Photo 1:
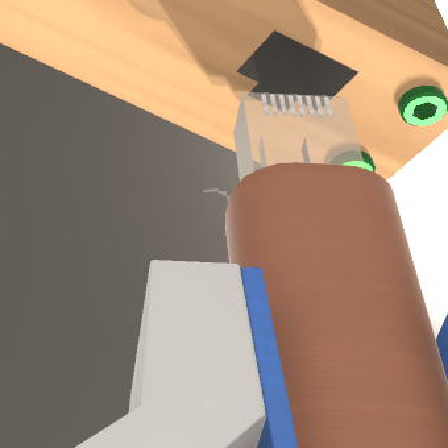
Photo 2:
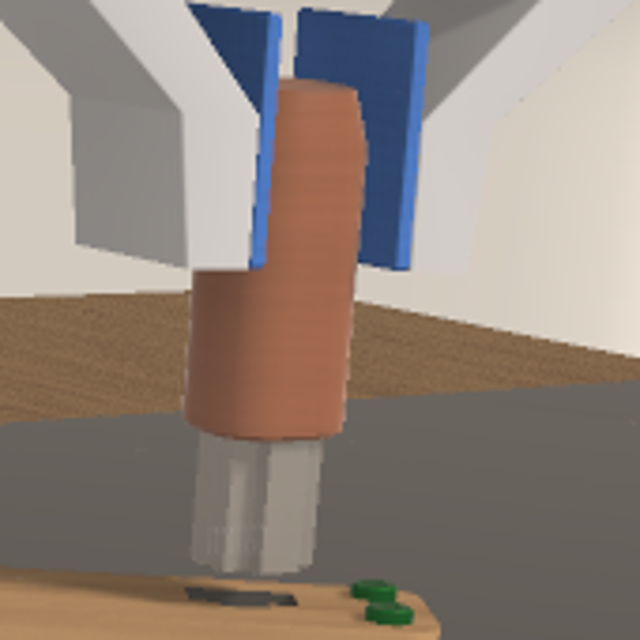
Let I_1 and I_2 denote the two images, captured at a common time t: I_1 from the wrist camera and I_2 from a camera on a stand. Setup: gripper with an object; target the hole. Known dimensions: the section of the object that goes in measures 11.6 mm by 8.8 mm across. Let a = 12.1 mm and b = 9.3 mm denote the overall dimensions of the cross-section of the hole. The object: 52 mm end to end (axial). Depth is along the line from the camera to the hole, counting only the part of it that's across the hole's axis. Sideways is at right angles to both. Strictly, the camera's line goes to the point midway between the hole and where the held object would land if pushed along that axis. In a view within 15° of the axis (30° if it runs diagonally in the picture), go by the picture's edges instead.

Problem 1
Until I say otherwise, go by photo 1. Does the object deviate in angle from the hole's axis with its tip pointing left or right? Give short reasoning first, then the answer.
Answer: Tip at (288, 114)
30 mm back along its center line: (329, 321)
If it were straight, that would be at (337, 315)
The difference has a component of 9.5 px left
At about 11.02 px/mm, that's 9.5 / 11.02 = 0.9 mm
Its back end leans asin(0.9 / 30) = 2° that way, so its tip points right
Answer: Right
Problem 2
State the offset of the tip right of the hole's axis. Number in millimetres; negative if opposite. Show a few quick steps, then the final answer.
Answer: Tip at (288, 114), hole at (297, 71)
Gap along the axis ≈ 4.3 mm
Pushed straight in, it lands at (282, 90)
Its miss has a component of 18.6 px left
Scale that way ≈ 8.87 px/mm
Offset = 18.6 / 8.87 = 2.1 mm
Answer: -2.1
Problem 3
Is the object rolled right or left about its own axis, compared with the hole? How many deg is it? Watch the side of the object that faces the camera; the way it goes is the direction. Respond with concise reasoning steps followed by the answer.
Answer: Across its tip, its midline runs from (237, 111) to (339, 116)
Matched to the hole, that would run from (247, 94) to (328, 133)
So it's rolled about 28° left
Answer: 28° left
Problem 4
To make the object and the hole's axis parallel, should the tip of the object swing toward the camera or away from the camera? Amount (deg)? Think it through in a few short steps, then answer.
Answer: If it were straight, the object would be seen about 42° from end-on
It's seen about 43° from end-on
Its back end leans 43 - 42 = 1° away from the camera, so its tip points toward the camera
Answer: 1° away
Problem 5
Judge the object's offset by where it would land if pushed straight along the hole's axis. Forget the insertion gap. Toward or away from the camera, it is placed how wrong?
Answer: Too far away from the camera
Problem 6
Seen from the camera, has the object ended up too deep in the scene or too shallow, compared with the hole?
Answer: Too deep
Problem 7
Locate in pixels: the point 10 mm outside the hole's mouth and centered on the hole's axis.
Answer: (311, 127)
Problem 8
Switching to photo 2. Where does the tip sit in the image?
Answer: (250, 563)
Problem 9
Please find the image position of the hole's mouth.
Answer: (241, 596)
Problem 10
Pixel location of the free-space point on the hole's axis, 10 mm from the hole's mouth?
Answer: (248, 507)
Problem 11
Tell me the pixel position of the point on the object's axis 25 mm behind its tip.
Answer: (269, 336)
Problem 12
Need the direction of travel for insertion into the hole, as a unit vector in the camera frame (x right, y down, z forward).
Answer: [-0.08, 0.96, 0.26]
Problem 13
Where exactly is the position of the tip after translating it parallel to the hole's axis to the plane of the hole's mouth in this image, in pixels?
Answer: (247, 602)
